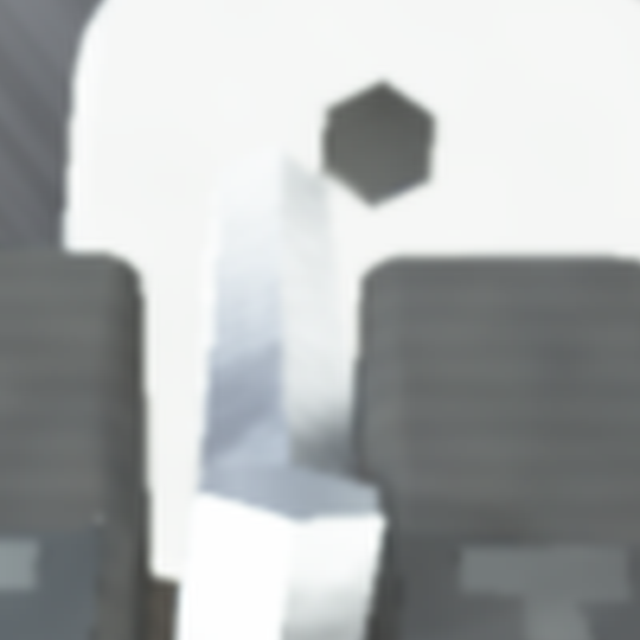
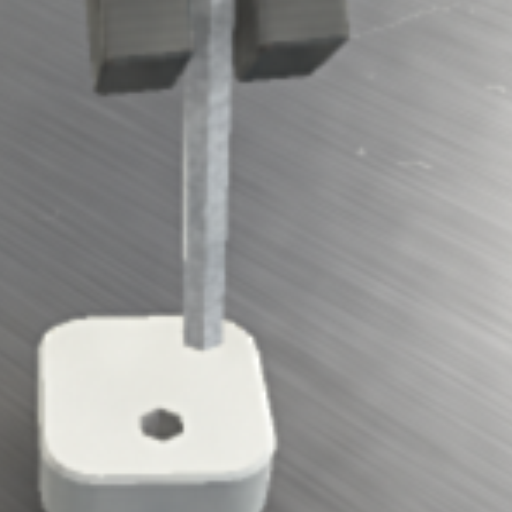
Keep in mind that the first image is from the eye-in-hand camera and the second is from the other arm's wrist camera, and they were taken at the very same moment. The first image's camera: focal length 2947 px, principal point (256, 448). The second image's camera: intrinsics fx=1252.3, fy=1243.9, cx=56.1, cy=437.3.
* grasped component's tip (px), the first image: (269, 206)
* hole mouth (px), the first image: (378, 144)
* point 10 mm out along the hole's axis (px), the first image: (378, 160)
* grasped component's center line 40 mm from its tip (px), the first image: (274, 513)
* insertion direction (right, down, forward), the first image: [0.04, -0.16, 0.99]
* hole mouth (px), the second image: (161, 424)
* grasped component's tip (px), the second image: (202, 340)
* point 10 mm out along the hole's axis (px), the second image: (166, 363)
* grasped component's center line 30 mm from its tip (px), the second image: (207, 89)
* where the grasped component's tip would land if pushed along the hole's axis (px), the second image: (194, 411)
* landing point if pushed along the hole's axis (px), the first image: (279, 183)

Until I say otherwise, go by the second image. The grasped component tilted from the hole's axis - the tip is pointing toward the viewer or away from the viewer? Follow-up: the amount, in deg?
toward, 6 degrees

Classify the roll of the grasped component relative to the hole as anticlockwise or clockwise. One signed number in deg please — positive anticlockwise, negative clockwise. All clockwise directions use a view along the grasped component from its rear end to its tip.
-3

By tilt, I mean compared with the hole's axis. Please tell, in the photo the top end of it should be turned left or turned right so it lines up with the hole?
right

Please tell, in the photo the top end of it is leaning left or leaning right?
left

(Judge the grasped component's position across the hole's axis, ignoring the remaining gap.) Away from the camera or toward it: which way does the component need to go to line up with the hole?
toward

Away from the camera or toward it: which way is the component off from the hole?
away

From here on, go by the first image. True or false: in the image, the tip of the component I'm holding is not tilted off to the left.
False
